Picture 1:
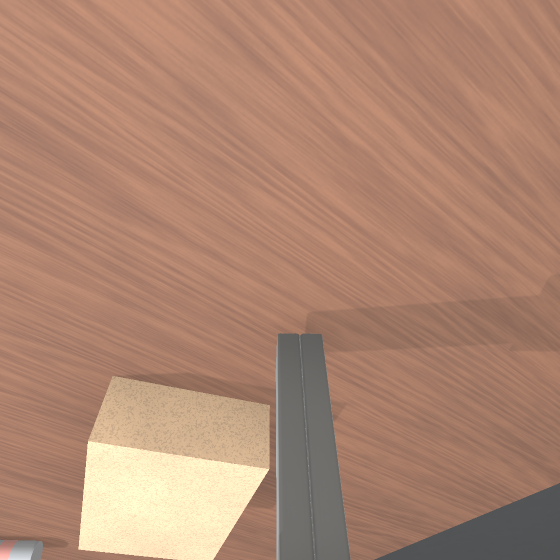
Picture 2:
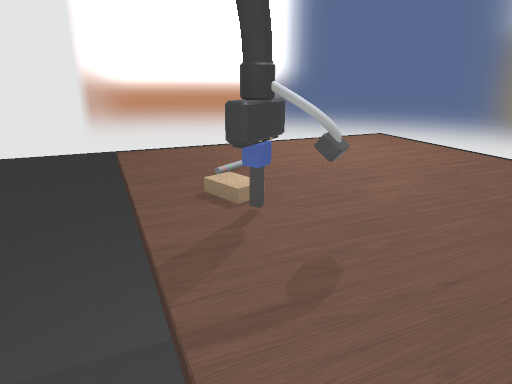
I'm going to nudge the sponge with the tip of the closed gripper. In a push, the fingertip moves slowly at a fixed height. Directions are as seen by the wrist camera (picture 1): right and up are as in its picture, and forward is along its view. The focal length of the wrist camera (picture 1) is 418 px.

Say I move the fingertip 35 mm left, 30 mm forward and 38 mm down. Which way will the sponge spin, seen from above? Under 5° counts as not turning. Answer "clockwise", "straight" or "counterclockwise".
straight
